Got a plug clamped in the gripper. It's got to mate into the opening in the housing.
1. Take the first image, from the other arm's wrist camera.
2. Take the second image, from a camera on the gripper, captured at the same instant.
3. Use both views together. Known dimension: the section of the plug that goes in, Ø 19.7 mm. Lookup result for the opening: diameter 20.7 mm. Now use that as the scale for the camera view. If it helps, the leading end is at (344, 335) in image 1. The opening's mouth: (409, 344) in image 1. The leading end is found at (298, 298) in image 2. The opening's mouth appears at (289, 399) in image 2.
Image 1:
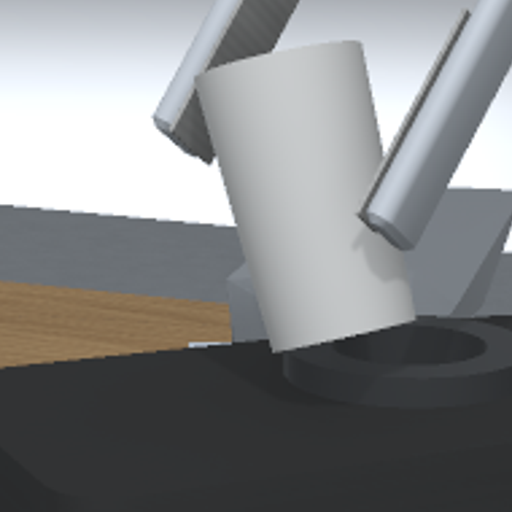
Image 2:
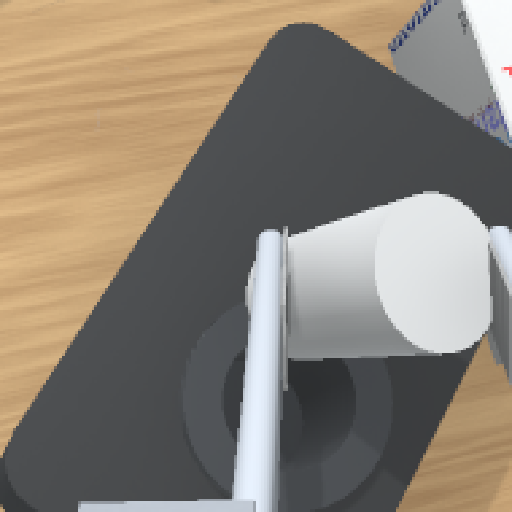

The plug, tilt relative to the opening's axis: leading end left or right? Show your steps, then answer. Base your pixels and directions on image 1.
Leading end at (344, 335)
30 mm back along its center line: (286, 96)
If it were straight, that would be at (345, 92)
The difference has a component of 60.4 px left
At about 8.32 px/mm, that's 60.4 / 8.32 = 7.3 mm
Its tail end leans asin(7.3 / 30) = 14° that way, so its leading end points right
Final answer: Right
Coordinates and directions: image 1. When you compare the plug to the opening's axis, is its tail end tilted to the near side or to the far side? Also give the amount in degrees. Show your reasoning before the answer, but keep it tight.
If it were straight, the plug would be seen about 75° from end-on
It's seen about 89° from end-on
Its tail end leans 89 - 75 = 14° to the far side, so its leading end points to the near side
Final answer: Far side, 14°
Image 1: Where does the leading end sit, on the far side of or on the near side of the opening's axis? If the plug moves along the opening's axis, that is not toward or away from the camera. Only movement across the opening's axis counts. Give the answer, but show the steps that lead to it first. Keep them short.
Image 1: leading end at (344, 335), opening at (409, 344)
Image 2: leading end at (298, 298), opening at (289, 399)
Let g be the gap along the axis, d the offset away from image 1's camera, and s the offset to the right in image 1
s ≈ -8.2 mm
In image 1 it looks 0.9 mm out along the axis: 0.97 g + 0.26 d = 0.9
In image 2 it looks -12.9 mm across the axis (down is positive): 0.99 d + 0.13 s = -12.9
Solving: g = 4.1 mm, d = -12.0 mm
Final answer: Near side
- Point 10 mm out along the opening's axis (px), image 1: (410, 269)
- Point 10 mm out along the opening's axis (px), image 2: (305, 391)
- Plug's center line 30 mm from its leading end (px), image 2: (418, 275)
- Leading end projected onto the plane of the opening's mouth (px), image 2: (292, 302)
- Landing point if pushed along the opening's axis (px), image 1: (344, 367)
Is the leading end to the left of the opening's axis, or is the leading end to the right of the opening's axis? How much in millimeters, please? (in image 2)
Right, 0.3 mm
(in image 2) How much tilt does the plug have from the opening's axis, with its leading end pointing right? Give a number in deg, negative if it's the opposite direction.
-19
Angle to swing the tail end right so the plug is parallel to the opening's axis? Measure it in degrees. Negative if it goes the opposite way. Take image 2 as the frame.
-19
